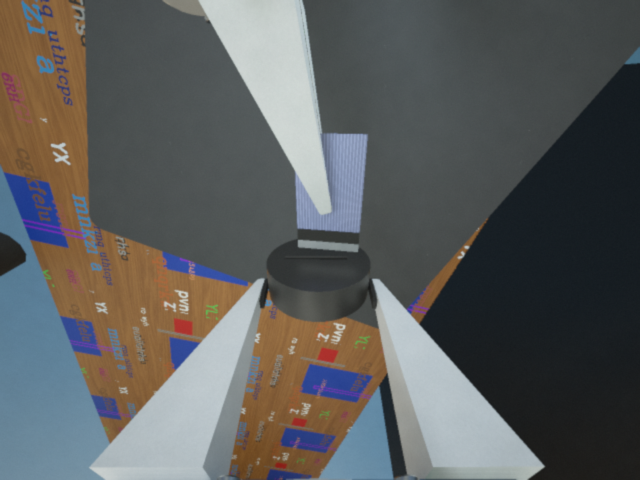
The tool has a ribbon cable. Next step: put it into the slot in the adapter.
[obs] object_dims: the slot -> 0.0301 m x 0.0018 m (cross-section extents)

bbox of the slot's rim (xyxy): [285, 256, 347, 258]
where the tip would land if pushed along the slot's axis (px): (327, 258)

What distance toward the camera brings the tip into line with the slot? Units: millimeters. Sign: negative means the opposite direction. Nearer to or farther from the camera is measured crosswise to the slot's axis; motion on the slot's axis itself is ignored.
-0.2

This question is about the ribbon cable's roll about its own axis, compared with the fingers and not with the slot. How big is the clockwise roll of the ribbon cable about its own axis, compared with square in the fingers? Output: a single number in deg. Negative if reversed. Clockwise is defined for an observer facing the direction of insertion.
7
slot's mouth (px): (316, 257)
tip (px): (327, 249)

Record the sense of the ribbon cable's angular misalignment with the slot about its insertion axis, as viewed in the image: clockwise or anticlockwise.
clockwise

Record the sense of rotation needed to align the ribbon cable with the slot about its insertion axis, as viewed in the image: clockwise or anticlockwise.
anticlockwise
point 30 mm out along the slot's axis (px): (316, 198)
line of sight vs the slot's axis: 59°
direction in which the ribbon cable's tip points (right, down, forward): [0.00, 0.89, 0.46]
